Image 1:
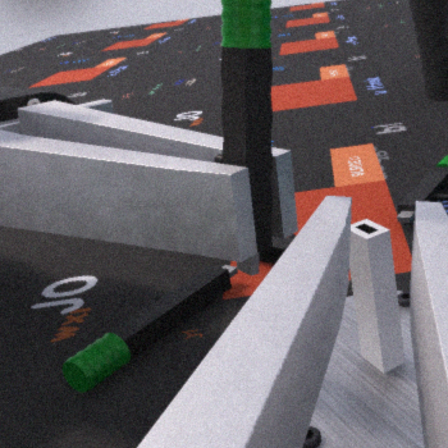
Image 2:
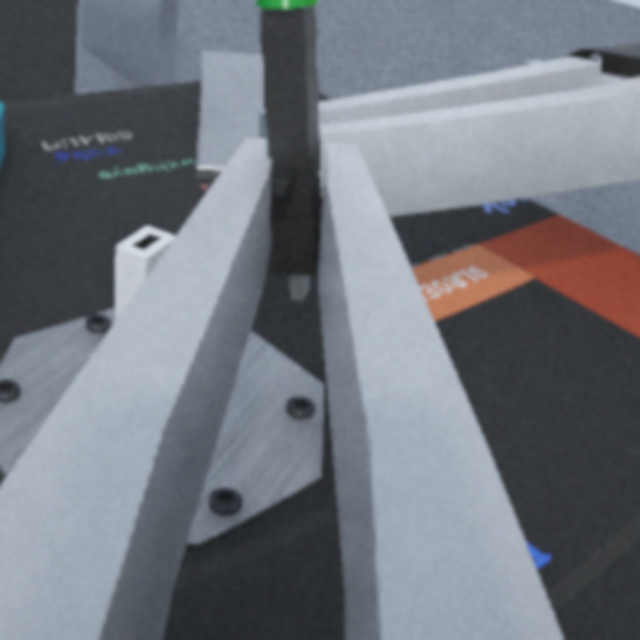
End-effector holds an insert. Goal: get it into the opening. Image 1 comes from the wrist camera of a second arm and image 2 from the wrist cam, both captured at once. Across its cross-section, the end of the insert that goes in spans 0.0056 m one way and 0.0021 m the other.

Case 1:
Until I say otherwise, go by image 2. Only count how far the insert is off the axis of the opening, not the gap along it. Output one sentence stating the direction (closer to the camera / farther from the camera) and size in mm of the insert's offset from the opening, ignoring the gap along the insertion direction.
The insert is 15 mm closer to the camera.

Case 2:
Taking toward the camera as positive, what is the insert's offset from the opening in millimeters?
15 mm
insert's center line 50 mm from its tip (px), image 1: [246, 52]
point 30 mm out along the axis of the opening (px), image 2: [152, 95]
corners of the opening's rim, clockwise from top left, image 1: [355, 227], [364, 223], [378, 230], [368, 234]
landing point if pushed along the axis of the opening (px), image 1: [248, 274]
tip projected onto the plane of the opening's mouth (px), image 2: [300, 296]

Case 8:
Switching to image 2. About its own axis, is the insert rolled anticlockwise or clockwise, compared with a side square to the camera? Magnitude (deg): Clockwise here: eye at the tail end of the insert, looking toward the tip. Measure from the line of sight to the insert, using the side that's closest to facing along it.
Unclear from this view: somewhere between 29° clockwise and 6° anticlockwise. I'd look again from closer, or from another side.
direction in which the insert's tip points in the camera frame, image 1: [-0.03, 0.98, 0.18]

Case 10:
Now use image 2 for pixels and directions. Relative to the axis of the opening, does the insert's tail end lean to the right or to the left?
left

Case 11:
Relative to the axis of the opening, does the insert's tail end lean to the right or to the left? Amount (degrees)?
left, 8°

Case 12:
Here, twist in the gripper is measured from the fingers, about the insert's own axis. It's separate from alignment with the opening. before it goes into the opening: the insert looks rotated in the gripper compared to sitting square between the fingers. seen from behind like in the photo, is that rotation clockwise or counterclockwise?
clockwise
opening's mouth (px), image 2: [146, 241]
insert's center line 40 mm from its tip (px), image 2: [291, 73]
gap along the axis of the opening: 1 mm

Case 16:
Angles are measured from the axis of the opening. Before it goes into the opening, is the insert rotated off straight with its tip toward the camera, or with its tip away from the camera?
It's rotated with its tip toward the camera.
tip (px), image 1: [247, 271]
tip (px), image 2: [300, 293]
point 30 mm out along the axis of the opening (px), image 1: [352, 115]
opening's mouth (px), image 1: [366, 228]

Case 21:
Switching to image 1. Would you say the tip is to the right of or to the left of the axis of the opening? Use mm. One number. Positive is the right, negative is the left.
-30

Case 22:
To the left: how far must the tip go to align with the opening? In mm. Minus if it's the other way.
-30
